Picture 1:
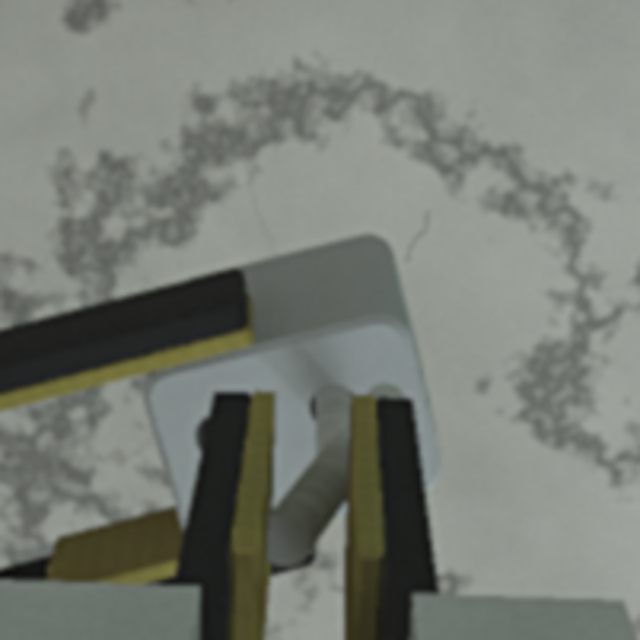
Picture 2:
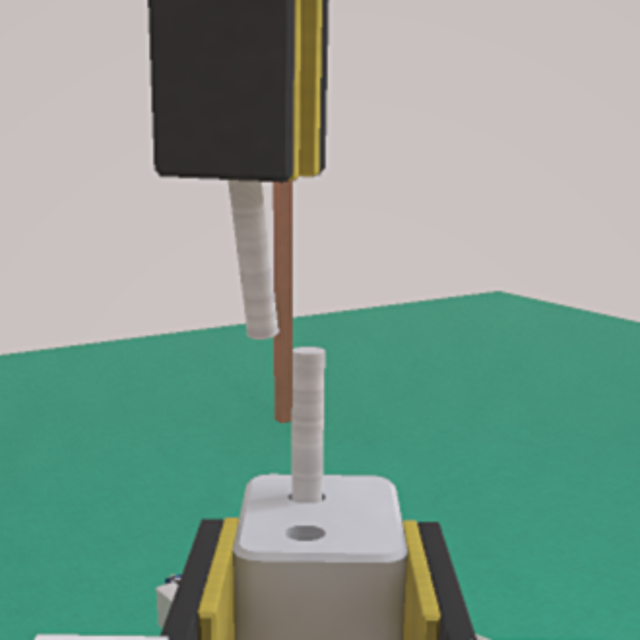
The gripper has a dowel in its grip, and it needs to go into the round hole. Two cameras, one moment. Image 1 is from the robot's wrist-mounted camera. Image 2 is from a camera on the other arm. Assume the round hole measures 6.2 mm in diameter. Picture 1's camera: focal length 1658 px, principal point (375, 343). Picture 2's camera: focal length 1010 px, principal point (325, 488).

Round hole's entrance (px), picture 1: (219, 436)
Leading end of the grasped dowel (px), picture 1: (385, 404)
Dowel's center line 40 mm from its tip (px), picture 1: (286, 537)
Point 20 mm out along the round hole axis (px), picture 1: (210, 495)
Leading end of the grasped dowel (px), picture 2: (262, 332)
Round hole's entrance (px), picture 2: (305, 532)
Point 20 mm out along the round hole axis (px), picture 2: (306, 403)
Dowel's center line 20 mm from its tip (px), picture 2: (248, 212)
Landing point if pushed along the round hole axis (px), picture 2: (263, 480)
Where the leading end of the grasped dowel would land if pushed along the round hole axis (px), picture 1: (377, 338)
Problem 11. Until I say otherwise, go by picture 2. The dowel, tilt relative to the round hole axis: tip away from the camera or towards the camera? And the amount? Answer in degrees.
Away, 14°
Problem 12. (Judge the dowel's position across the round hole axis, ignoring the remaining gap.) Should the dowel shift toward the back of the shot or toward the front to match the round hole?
Toward the front
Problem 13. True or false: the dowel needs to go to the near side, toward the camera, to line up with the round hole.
True
